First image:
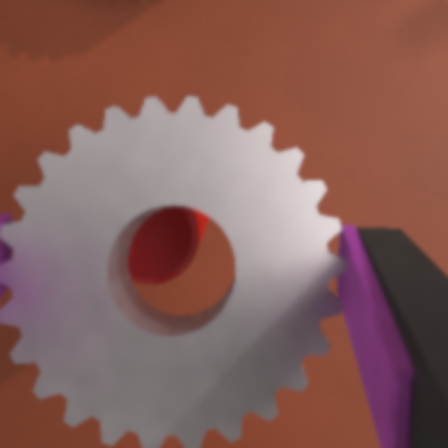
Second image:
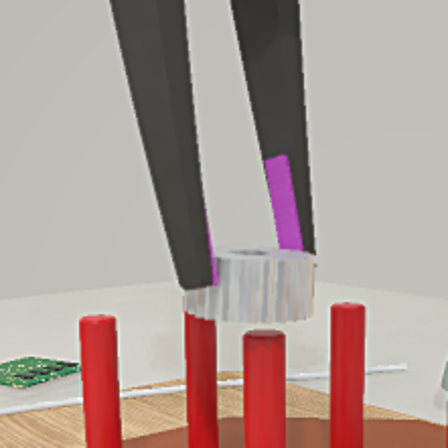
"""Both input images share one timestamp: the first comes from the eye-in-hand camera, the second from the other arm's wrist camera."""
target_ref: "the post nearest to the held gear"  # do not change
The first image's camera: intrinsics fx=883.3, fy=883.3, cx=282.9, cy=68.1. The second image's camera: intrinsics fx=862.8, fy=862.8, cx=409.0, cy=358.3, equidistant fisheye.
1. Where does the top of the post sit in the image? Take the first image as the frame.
x=151, y=237
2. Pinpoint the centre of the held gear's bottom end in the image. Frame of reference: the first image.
x=182, y=259
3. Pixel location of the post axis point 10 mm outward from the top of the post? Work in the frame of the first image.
x=143, y=244
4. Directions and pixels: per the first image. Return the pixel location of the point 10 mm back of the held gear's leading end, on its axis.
x=176, y=265
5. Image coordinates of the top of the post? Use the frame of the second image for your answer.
x=264, y=332
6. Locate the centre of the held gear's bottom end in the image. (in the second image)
x=248, y=311
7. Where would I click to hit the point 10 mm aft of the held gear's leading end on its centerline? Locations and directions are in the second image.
x=250, y=277
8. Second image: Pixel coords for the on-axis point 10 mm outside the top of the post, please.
x=264, y=299
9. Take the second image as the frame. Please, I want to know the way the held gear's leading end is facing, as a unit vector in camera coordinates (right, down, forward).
[-0.08, 0.97, 0.22]
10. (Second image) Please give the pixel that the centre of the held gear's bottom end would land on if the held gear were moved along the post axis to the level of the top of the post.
x=248, y=333
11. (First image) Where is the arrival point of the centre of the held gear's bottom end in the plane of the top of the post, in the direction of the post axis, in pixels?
x=185, y=253
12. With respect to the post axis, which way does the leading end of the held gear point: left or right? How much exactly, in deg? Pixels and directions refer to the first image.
1° right
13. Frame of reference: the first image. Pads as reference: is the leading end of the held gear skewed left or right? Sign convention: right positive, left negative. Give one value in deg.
+1
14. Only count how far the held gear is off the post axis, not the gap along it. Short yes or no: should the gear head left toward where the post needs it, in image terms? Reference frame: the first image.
Yes
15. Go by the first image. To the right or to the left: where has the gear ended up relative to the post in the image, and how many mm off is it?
To the right, 4.6 mm
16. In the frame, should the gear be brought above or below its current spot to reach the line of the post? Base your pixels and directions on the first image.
Above
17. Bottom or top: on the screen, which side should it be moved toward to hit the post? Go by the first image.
top
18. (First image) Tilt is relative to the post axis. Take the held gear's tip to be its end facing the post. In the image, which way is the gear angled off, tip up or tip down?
Tip down
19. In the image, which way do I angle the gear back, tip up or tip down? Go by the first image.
Tip up
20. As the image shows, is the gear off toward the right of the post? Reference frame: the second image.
No
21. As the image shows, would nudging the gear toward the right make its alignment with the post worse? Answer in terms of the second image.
No
